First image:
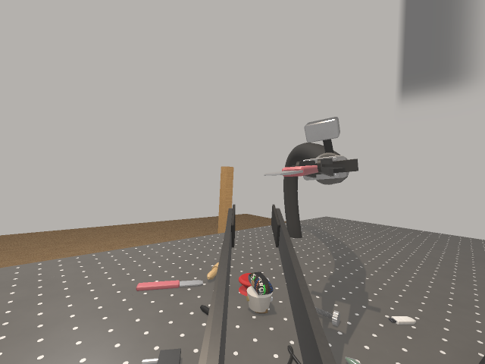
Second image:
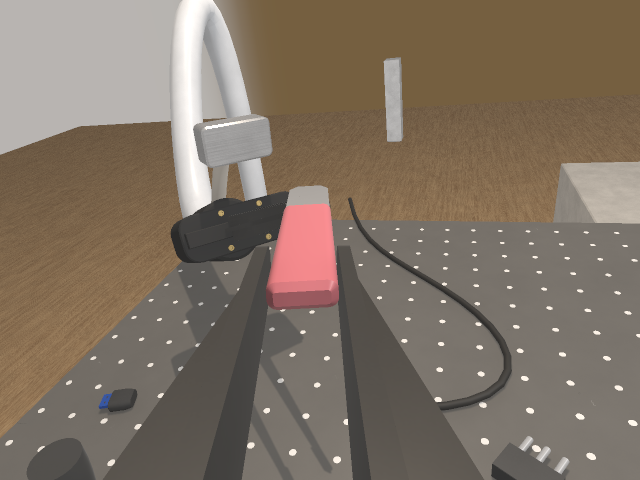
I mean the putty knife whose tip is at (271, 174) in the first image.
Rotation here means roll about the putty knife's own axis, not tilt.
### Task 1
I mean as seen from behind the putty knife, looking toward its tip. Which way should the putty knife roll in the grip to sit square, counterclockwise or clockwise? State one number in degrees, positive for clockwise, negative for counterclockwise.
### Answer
3

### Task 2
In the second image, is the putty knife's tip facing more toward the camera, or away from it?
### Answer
away

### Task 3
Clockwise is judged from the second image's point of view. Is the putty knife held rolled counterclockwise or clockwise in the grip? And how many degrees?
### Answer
3° counterclockwise

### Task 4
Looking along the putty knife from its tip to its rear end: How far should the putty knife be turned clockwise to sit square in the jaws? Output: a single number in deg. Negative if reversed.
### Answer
-3
